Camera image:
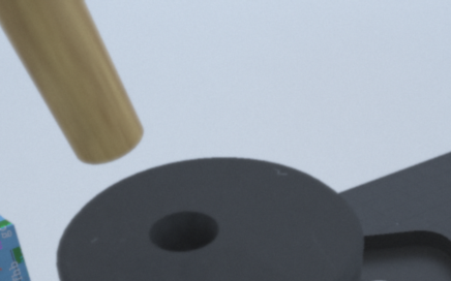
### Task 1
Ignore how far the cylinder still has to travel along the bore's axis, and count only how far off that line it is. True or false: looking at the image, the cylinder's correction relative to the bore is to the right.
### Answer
True
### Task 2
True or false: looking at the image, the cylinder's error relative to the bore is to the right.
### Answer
False
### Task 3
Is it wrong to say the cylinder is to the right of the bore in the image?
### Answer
Yes
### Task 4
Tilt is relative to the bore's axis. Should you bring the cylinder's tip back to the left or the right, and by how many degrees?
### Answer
The left, 13°
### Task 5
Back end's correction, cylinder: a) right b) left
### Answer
a
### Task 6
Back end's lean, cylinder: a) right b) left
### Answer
b
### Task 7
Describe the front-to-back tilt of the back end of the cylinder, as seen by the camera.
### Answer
Leaning toward the camera
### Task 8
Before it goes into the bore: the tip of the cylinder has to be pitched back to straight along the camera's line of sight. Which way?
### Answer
Toward the lens
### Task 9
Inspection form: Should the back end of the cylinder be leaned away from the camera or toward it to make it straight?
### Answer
The back end should be leaned 7° away from the camera.
